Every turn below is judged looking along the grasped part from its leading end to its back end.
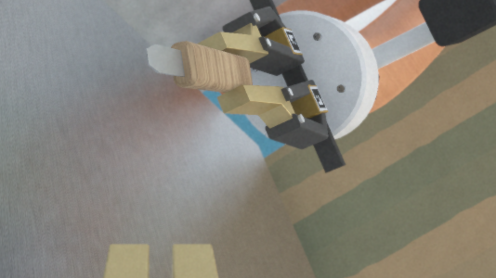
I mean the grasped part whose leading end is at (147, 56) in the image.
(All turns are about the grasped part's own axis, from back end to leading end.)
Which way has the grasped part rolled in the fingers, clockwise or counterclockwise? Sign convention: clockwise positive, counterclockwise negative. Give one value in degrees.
15
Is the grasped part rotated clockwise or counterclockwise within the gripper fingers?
clockwise
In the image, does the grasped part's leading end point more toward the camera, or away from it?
toward
